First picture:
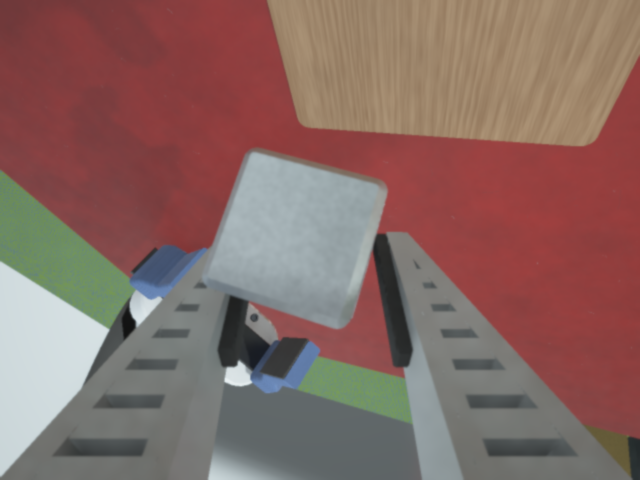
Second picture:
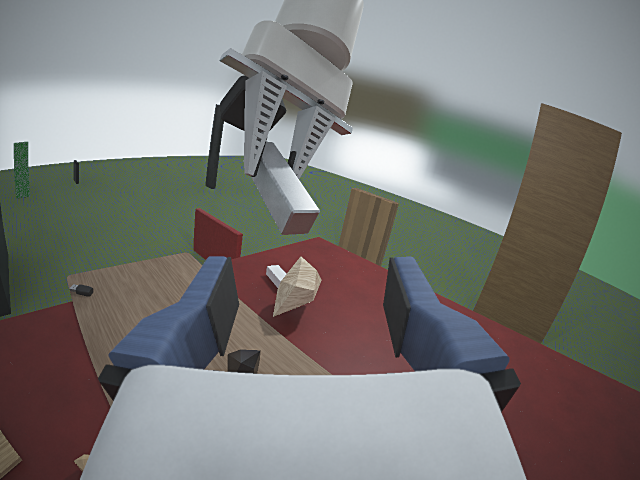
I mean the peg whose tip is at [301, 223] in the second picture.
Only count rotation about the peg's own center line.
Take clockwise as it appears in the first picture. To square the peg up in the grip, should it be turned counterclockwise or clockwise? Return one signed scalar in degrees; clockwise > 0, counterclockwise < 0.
-18
